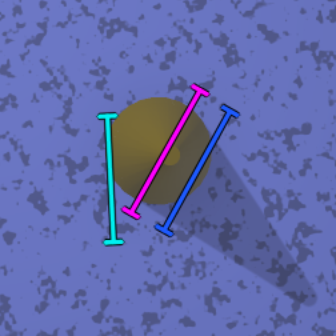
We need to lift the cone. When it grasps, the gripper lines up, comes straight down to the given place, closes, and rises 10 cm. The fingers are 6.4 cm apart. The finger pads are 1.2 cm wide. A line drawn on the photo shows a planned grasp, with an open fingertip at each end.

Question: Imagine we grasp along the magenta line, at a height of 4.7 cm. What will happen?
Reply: It's held firmly, and lifts cleanly.
